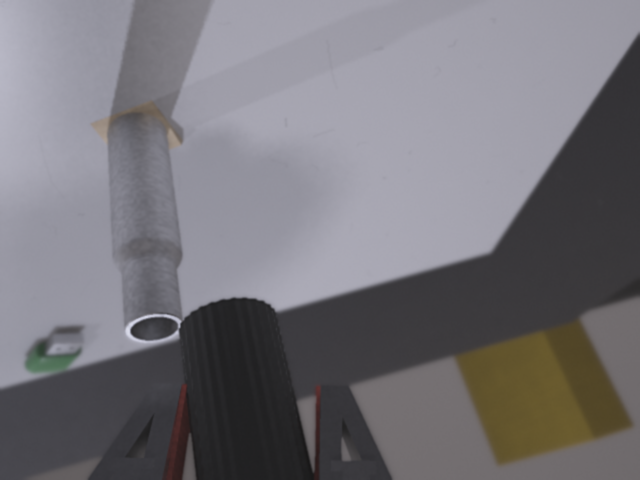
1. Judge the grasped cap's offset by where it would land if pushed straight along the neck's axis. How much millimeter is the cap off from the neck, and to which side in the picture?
13 mm to the right

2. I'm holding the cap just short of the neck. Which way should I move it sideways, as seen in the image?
Left.

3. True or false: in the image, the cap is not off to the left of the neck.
True

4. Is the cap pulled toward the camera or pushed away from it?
pulled

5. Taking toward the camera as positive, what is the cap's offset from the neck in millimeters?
10 mm

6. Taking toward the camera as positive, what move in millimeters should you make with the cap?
-10 mm
